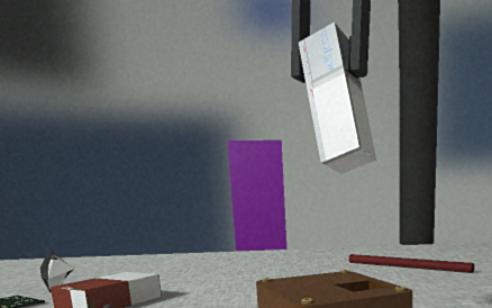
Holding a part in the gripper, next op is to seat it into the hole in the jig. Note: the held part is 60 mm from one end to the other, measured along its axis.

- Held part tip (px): [349, 161]
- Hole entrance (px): [361, 285]
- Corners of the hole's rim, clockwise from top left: [333, 284], [369, 280], [390, 287], [352, 291]
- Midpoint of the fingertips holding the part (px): [328, 78]
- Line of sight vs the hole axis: 78°
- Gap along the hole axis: 59 mm
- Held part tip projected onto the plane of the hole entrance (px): [351, 286]
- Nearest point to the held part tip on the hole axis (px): [360, 161]
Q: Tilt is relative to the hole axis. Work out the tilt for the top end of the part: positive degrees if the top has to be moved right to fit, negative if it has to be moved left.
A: +10°
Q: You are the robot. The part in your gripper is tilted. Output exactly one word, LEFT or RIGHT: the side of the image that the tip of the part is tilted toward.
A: RIGHT
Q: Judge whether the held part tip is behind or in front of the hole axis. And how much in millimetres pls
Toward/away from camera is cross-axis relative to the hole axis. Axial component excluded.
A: Hard to tell from this view: somewhere between 3 mm in front and 9 mm behind. I'd look again from closer, or from another side.
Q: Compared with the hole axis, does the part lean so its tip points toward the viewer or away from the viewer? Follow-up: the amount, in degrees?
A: Toward, 20°
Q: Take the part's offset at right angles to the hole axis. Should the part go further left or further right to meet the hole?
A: right
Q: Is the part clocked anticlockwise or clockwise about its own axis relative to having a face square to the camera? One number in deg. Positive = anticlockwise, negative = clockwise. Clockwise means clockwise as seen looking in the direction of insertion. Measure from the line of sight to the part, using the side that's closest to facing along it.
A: -23
